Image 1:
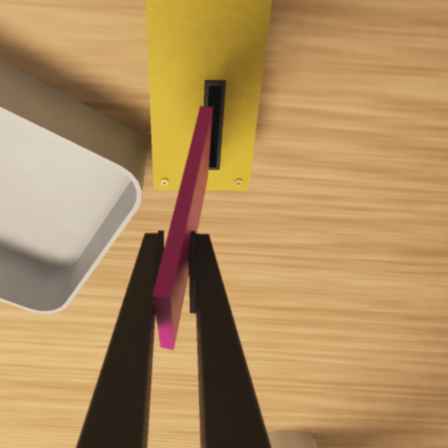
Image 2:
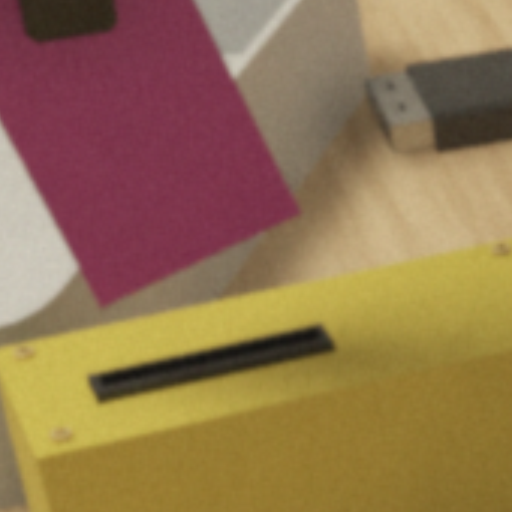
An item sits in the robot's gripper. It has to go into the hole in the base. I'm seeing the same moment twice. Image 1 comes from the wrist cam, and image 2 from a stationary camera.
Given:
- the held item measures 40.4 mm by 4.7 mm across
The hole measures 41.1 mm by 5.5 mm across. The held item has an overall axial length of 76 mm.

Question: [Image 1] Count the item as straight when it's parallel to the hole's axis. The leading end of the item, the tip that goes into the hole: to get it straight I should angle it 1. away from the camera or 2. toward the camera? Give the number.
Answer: 1
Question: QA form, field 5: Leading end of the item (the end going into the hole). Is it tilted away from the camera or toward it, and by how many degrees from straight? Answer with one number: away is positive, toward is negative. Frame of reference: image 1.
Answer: -13°
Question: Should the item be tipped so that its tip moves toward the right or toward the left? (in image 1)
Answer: Its tip should move toward the left.
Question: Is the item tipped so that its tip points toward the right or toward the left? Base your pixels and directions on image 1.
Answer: Its tip points toward the right.
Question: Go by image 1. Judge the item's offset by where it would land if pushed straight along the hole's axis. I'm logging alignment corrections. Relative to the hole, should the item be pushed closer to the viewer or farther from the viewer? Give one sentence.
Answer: It should be pushed farther from the viewer.
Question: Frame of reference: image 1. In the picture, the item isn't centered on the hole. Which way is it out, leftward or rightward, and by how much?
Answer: Leftward, 4.3 mm
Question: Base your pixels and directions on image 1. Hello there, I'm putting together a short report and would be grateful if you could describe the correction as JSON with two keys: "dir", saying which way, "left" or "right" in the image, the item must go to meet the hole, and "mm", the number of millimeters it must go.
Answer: {"dir": "right", "mm": 4.3}
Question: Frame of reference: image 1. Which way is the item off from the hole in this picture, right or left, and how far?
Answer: Left, 4.3 mm
